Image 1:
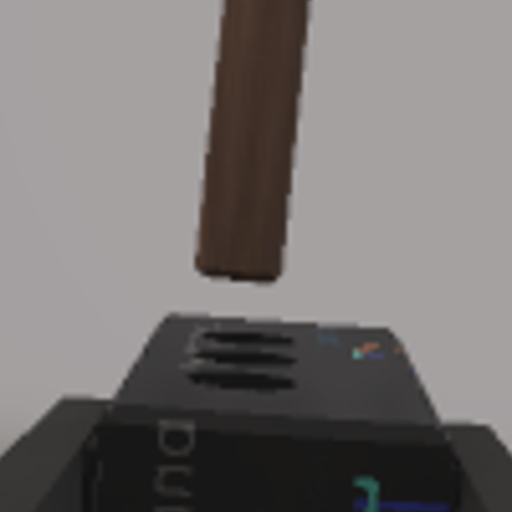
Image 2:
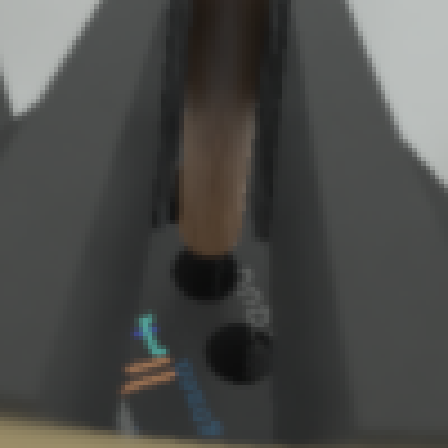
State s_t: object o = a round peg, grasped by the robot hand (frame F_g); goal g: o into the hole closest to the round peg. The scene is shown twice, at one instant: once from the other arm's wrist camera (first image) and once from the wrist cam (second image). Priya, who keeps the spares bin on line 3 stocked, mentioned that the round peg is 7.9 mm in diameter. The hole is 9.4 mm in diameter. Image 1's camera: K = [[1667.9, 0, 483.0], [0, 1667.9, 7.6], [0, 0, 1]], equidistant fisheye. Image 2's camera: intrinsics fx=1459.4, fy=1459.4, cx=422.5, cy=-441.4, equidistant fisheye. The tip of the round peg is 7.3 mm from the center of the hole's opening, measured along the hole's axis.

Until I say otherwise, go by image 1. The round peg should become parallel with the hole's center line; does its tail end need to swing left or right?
Left

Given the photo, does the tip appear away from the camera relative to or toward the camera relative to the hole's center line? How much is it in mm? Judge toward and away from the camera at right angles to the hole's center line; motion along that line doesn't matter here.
Toward, 2.2 mm

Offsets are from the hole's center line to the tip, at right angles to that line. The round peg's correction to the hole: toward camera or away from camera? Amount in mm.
Away from camera, 2.2 mm.

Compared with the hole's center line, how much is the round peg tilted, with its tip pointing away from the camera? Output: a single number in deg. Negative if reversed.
-4

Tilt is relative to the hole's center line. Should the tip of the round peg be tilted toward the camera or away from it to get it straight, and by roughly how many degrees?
Away from the camera, 4°
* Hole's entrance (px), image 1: (245, 358)
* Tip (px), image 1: (237, 280)
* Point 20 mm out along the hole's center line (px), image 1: (260, 138)
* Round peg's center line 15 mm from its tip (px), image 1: (254, 113)
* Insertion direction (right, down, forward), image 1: [-0.07, 1.00, -0.07]
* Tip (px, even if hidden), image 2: (209, 231)
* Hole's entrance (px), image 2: (205, 272)
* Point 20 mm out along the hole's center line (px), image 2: (211, 200)
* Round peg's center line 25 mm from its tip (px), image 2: (217, 145)
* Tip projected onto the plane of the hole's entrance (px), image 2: (207, 256)
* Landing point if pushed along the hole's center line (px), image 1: (232, 360)
